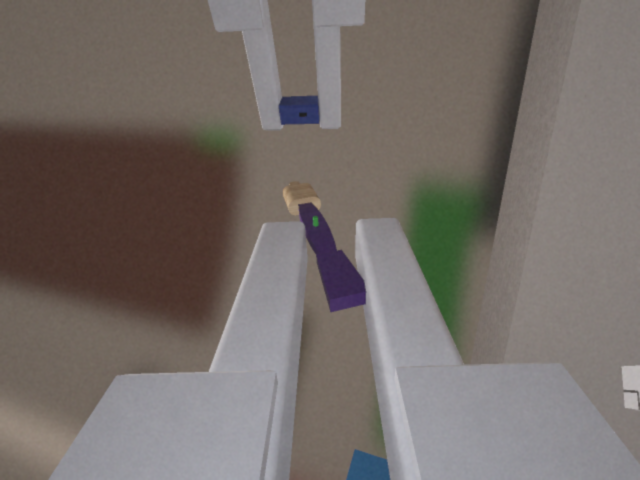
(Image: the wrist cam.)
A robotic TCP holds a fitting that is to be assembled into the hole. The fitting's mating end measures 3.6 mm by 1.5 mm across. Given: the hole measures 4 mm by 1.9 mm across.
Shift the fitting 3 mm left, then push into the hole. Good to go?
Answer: No. Swing the fitting's back end 15° left and 14° farther from the camera, pivoting on its tip. Then make that move, and guide it straight in.
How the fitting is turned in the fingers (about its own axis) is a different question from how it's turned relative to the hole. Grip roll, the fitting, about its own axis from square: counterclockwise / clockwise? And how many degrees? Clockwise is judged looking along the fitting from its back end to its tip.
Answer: Can't tell exactly from this view: somewhere between 15° clockwise and 20° counterclockwise. I'd look again from closer, or from another side.
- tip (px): (293, 182)
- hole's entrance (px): (303, 114)
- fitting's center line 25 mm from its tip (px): (307, 211)
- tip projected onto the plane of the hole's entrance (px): (308, 115)
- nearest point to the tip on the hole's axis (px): (285, 180)
